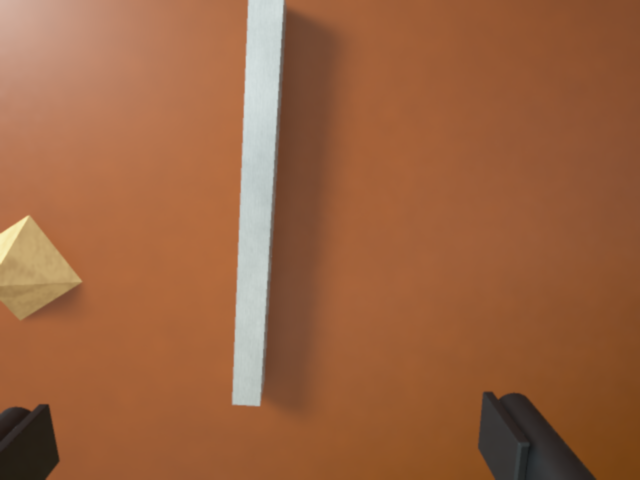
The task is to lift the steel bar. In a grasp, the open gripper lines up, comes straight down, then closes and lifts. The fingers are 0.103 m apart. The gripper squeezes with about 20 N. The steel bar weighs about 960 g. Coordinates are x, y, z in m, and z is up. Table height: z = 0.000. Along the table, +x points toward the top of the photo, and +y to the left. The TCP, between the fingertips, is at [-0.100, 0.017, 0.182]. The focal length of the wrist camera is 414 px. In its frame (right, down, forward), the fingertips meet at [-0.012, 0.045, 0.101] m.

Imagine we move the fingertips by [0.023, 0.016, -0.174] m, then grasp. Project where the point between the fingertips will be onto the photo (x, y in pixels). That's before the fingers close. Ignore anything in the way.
[268, 211]

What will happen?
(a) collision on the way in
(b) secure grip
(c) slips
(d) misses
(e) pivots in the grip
b
